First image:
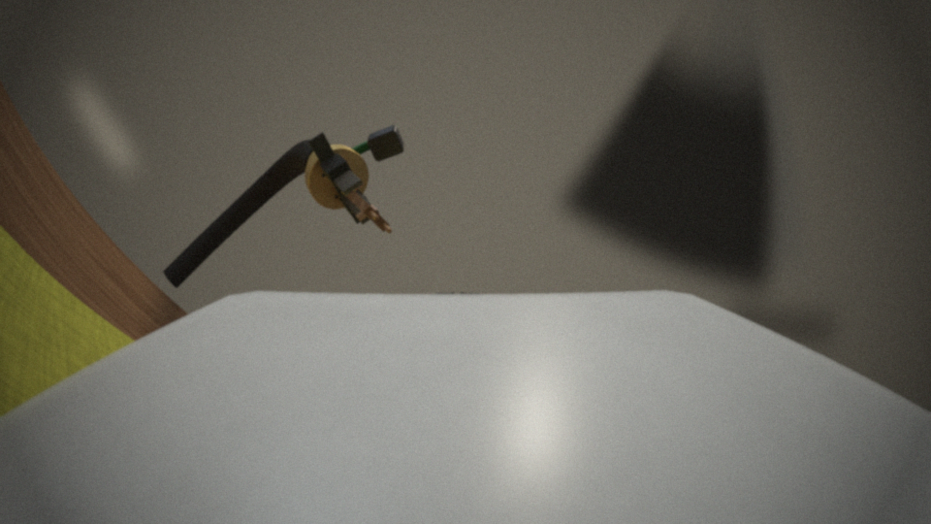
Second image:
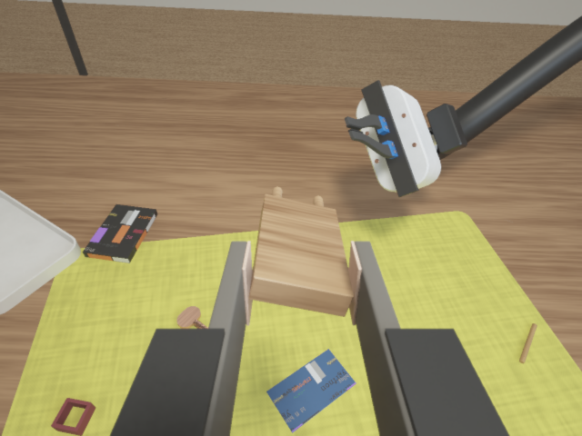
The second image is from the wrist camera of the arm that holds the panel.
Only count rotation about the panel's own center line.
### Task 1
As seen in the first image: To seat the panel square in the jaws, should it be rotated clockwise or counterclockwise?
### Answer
Clockwise
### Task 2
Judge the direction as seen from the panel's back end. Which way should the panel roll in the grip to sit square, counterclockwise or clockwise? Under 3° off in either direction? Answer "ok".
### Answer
Counterclockwise
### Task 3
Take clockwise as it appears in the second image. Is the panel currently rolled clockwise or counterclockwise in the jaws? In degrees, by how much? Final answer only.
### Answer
14° clockwise
